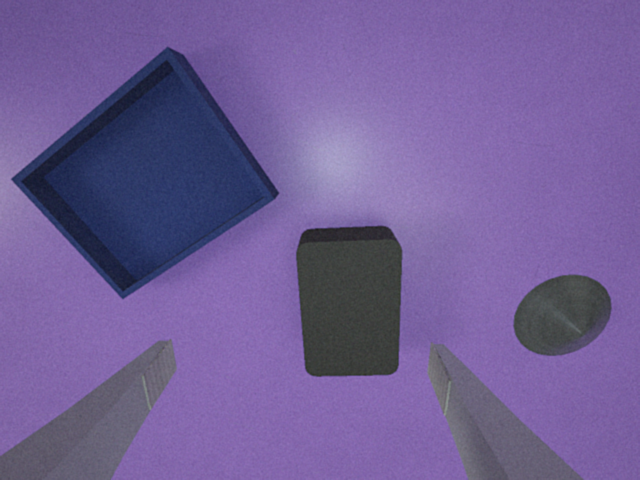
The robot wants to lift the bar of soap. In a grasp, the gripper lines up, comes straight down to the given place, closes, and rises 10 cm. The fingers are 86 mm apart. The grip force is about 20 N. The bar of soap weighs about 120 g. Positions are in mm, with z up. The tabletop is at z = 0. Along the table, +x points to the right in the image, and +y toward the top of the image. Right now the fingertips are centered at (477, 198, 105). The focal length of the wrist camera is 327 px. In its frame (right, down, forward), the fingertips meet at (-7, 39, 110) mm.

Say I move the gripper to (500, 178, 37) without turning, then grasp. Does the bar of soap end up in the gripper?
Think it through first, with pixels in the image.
Open fingertips: (276, 306) and (432, 307)
Their height above the table: 37 mm
Way in: clear.
Between the pads: nothing. They close 10 mm short of it.
Answer: No.

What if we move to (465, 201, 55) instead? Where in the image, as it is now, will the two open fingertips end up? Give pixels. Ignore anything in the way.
(196, 281) and (374, 282)

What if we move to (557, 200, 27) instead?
(377, 262) and (534, 263)

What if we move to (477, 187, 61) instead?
(219, 313) and (399, 315)

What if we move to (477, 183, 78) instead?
(207, 342) and (406, 345)

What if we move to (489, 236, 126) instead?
(165, 281) and (523, 284)

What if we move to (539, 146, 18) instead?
(343, 334) and (479, 336)

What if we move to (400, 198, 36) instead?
(92, 268) and (248, 269)
